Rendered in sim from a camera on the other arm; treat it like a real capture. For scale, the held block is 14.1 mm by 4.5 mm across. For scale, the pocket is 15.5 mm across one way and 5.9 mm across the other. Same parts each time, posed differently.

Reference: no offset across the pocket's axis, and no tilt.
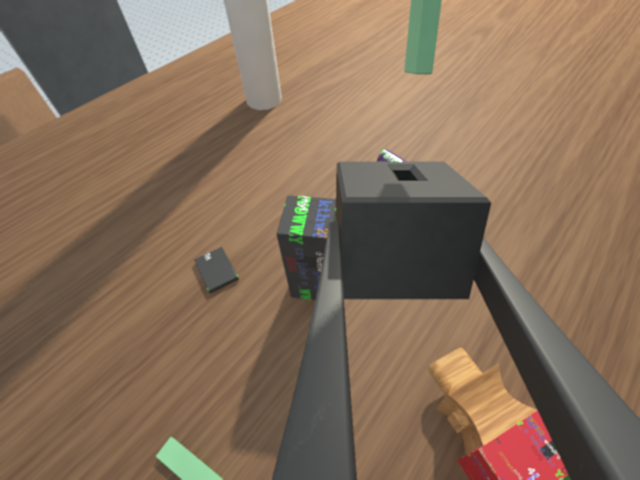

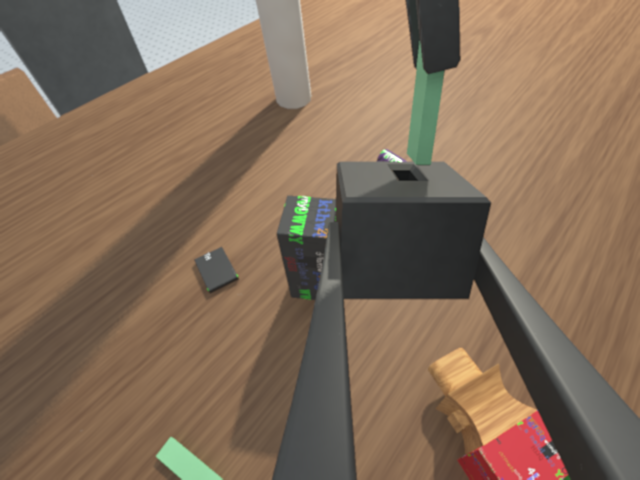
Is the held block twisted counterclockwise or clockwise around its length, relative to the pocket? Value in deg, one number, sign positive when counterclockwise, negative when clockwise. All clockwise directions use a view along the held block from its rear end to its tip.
-1

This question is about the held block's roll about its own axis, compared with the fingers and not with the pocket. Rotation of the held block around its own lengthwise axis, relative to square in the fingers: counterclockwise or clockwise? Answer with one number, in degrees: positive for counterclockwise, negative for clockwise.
4

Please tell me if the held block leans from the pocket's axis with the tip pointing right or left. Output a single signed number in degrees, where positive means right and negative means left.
0
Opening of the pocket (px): (406, 171)
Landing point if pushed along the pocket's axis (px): (416, 170)
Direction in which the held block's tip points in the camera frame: [-0.01, 0.90, 0.45]

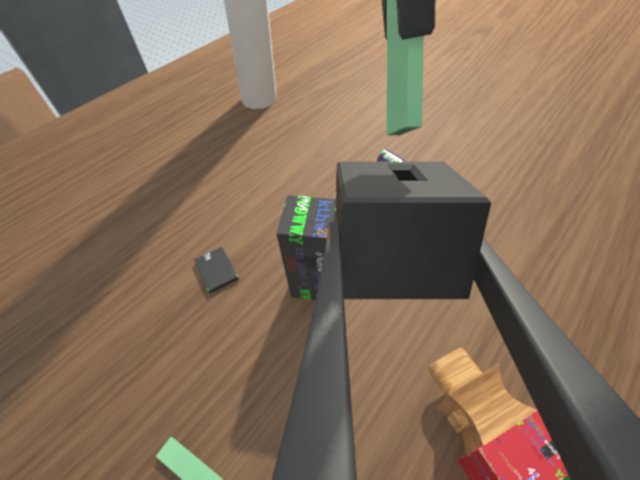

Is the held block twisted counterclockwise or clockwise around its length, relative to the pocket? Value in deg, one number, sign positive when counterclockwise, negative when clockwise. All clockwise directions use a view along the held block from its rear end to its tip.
13

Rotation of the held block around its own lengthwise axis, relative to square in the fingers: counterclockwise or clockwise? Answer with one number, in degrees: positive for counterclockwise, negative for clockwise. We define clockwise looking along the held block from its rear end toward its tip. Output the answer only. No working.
13

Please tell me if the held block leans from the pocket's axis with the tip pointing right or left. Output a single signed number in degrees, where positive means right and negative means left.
5
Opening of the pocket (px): (406, 171)
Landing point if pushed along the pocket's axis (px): (398, 174)
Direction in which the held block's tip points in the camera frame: [0.02, 0.99, 0.12]
